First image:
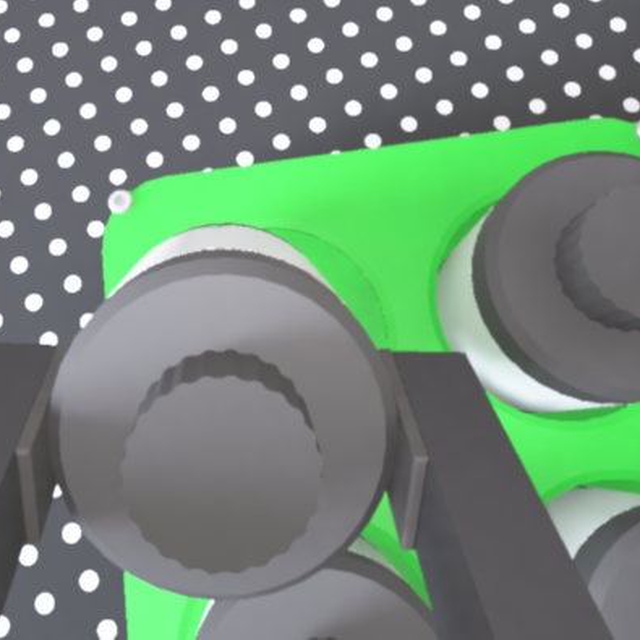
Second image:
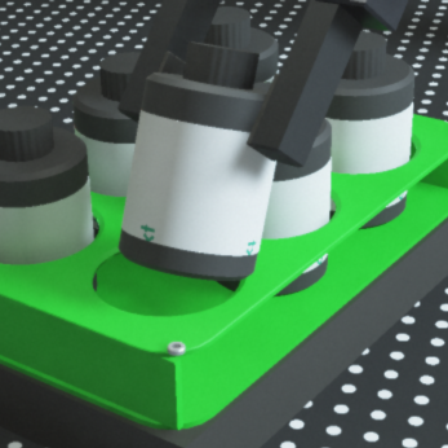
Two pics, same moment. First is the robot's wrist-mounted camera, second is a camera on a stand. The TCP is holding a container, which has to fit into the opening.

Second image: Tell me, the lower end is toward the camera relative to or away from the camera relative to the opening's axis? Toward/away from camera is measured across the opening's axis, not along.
Toward
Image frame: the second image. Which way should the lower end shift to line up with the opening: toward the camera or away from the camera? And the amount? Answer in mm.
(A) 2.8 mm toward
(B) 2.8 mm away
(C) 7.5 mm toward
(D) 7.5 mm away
D
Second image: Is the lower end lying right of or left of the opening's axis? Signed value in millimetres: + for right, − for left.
6.7
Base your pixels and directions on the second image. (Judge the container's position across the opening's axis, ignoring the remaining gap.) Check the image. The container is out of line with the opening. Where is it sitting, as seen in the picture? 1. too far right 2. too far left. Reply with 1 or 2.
1
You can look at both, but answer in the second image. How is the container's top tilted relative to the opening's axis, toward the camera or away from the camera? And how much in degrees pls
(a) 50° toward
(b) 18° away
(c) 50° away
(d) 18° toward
b
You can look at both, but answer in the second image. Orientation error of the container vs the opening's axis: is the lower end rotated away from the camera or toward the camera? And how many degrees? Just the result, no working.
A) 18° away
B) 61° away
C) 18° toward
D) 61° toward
C
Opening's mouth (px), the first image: (271, 337)
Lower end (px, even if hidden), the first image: (225, 329)
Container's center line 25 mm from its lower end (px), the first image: (224, 360)
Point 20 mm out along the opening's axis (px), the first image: (270, 324)
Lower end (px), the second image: (185, 264)
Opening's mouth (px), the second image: (166, 274)
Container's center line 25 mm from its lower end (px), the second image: (197, 193)
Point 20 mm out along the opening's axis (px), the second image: (164, 224)
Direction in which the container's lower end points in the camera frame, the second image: [-0.16, 0.96, 0.24]
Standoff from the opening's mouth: 8.2 mm
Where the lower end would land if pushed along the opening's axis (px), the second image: (185, 284)
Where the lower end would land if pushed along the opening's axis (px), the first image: (227, 334)
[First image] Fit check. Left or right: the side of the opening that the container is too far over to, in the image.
Left
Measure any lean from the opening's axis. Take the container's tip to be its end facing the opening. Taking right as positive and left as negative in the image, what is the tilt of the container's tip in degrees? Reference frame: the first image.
-4°
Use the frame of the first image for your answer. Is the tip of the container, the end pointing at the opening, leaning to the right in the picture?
No
